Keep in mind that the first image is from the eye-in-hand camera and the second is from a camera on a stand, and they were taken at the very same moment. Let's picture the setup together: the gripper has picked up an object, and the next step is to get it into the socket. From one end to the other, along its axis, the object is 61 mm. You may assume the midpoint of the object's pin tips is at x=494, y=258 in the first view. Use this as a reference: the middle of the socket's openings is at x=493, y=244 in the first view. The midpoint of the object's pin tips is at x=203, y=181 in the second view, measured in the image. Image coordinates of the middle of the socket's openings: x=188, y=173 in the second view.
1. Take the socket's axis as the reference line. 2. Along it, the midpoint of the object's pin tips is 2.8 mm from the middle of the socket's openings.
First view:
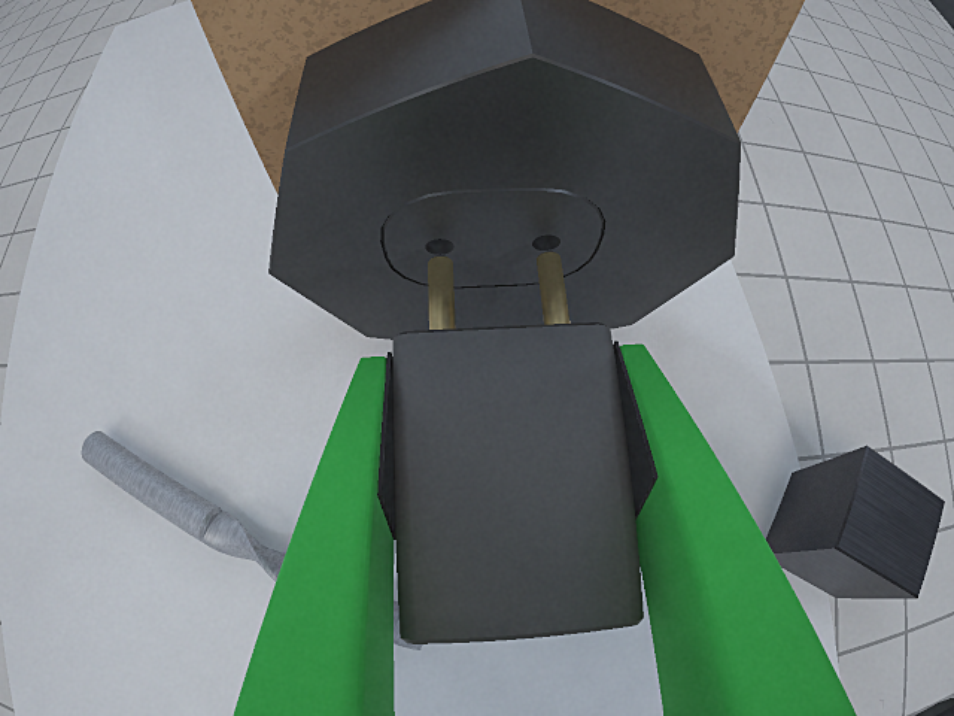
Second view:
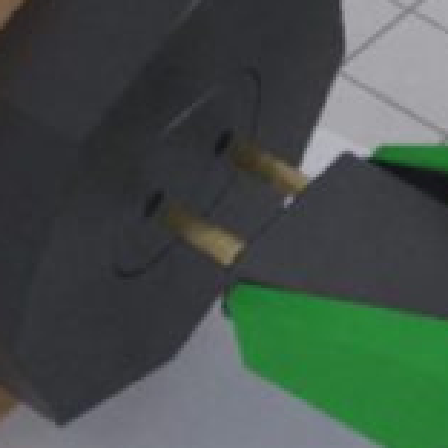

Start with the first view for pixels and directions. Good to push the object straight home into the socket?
Yes. It's lined up and straight, so slide it straight in.
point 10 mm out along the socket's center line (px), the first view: x=497, y=294
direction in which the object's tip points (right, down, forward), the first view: [-0.06, -0.93, 0.36]
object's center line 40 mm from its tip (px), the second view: x=414, y=304
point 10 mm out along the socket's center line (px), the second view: x=239, y=202
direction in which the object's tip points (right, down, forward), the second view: [-0.82, -0.47, 0.33]
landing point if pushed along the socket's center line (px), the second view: x=189, y=173
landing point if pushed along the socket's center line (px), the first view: x=493, y=244
